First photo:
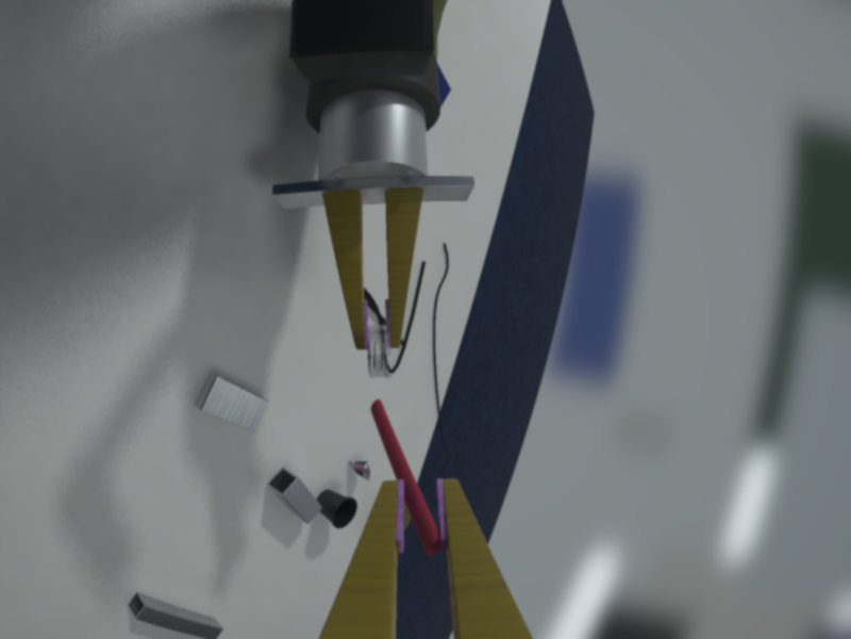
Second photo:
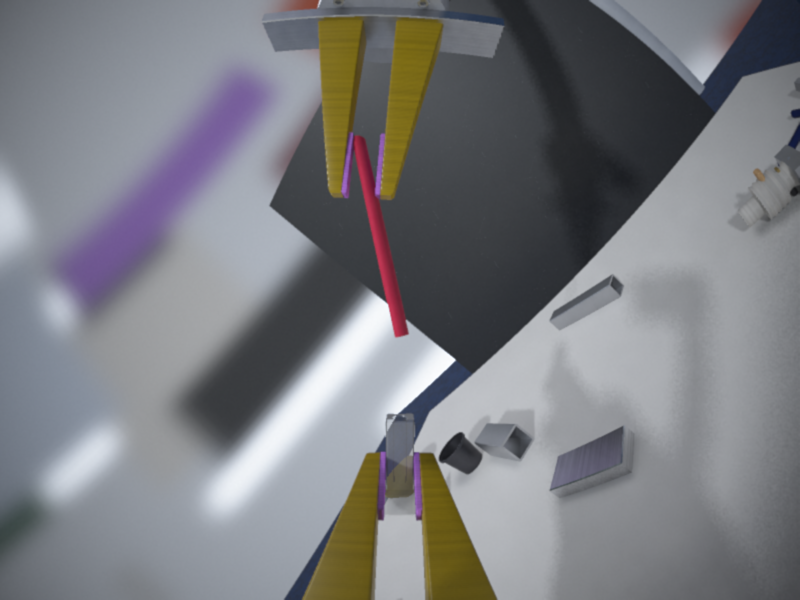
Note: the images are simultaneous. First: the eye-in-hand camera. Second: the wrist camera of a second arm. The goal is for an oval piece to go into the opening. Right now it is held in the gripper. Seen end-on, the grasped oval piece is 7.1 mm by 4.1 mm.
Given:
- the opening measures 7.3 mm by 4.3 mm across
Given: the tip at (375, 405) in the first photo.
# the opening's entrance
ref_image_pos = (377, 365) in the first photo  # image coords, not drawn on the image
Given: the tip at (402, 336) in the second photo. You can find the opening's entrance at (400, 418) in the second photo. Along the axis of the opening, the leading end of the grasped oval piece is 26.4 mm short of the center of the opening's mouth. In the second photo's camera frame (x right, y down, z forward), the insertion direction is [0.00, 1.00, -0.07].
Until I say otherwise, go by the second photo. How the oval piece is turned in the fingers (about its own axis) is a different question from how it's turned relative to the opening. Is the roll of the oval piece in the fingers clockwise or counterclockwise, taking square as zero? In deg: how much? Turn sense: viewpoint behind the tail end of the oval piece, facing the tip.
clockwise, 26 degrees
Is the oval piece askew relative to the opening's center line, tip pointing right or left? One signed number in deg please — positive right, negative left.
13
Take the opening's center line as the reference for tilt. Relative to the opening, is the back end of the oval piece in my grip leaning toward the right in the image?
No
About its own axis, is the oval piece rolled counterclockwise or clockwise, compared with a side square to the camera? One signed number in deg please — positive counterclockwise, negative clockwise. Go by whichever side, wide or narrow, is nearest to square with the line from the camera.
-26
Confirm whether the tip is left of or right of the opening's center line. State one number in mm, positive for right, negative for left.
0.7
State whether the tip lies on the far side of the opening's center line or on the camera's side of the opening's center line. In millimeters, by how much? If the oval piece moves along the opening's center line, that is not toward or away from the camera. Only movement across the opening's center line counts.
far side, 4.5 mm
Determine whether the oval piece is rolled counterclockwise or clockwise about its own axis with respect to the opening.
clockwise
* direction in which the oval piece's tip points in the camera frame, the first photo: [-0.31, -0.34, 0.89]
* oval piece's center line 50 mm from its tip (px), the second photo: (370, 194)
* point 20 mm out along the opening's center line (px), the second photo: (400, 356)
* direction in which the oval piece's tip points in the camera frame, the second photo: [0.22, 0.97, -0.07]
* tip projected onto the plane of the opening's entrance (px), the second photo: (402, 414)
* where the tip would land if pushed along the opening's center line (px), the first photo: (376, 374)
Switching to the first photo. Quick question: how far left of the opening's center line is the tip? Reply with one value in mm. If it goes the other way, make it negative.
0.3
